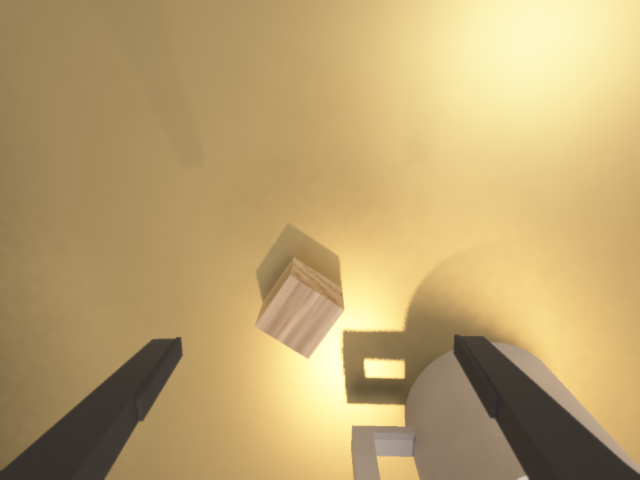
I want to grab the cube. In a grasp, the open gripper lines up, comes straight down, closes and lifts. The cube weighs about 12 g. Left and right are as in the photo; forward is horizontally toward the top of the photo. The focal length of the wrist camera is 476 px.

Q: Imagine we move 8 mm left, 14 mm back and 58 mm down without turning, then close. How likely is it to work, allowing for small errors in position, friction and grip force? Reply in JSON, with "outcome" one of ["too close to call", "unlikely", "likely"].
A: {"outcome": "likely"}
